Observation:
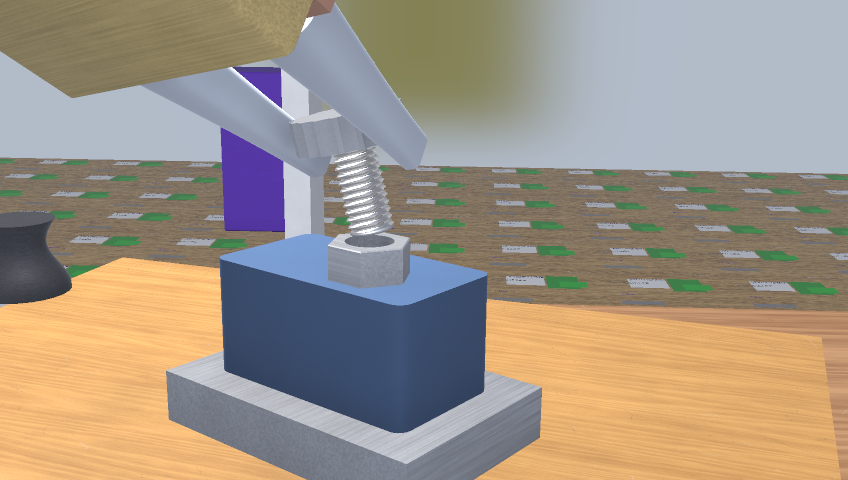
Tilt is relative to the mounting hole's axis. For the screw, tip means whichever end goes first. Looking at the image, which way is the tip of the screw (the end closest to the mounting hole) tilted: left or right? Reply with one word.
right
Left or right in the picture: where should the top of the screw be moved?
Right
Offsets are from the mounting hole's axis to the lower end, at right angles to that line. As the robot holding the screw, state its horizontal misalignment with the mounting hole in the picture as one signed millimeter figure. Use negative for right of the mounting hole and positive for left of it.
-0.9 mm
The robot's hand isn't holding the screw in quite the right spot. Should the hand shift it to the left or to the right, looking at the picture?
It should shift it to the left.
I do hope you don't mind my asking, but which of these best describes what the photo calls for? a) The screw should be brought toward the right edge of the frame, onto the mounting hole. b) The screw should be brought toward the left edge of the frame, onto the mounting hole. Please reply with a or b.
b
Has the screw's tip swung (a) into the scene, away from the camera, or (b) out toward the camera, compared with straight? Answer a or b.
b
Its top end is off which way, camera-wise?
Away from the camera.
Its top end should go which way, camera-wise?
Toward the camera.
